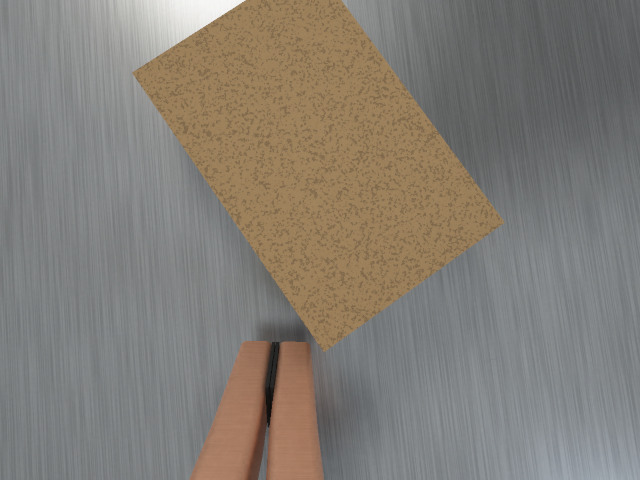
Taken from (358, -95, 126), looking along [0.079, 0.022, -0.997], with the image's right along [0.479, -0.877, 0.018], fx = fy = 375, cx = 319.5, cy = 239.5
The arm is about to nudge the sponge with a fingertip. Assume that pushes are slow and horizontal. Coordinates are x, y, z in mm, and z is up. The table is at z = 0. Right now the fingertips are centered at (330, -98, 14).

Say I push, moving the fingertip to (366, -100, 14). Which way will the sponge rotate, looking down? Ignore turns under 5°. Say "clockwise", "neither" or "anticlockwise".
anticlockwise

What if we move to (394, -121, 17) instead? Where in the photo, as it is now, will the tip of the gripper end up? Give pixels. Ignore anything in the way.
(450, 206)
